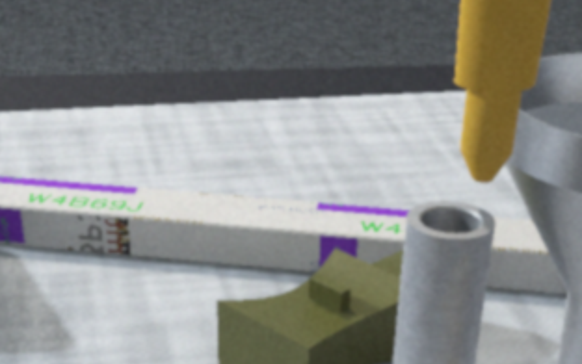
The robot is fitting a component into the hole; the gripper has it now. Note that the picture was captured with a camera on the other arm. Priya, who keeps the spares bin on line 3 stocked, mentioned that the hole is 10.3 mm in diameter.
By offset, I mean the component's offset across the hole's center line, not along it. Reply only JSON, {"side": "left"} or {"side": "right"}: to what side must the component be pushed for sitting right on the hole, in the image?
{"side": "left"}
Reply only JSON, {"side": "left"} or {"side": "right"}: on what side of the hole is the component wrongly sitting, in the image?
{"side": "right"}
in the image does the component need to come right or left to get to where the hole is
left
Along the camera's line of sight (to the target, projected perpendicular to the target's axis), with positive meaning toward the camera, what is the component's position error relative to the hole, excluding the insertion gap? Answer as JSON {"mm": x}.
{"mm": -8.9}
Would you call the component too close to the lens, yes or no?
No
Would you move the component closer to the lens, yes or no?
Yes
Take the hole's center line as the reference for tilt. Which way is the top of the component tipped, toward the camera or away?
toward
